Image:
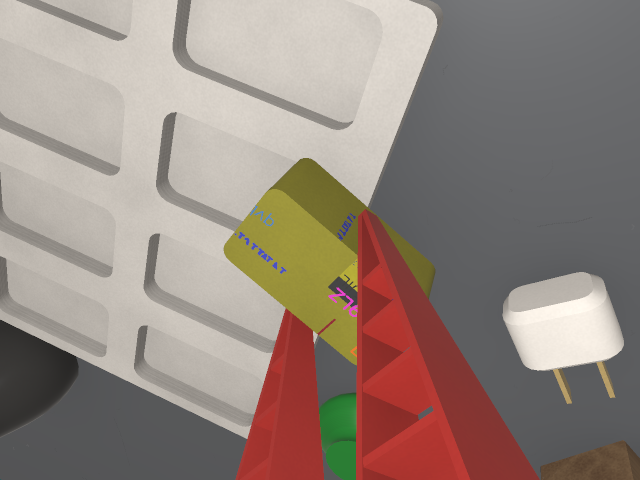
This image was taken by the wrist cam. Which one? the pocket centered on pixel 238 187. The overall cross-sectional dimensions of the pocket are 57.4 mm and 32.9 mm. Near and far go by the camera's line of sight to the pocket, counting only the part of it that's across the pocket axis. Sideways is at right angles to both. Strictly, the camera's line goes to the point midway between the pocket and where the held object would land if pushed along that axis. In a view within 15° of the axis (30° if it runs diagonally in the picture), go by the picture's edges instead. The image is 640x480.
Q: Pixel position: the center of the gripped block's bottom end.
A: [344, 242]
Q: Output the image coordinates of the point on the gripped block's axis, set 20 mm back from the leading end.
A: [324, 275]
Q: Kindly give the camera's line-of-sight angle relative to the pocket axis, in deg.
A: 35 deg
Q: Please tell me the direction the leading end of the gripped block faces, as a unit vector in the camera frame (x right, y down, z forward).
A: [0.30, -0.47, 0.83]
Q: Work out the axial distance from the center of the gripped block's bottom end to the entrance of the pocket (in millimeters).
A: 1.5 mm
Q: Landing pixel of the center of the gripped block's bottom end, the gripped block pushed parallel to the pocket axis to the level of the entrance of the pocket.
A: [345, 240]
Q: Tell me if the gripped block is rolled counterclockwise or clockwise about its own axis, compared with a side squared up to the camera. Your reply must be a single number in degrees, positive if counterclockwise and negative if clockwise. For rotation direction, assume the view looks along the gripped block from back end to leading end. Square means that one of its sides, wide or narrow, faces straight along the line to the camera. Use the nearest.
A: -12
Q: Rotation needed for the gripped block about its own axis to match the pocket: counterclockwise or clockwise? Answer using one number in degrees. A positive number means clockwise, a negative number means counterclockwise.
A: -20
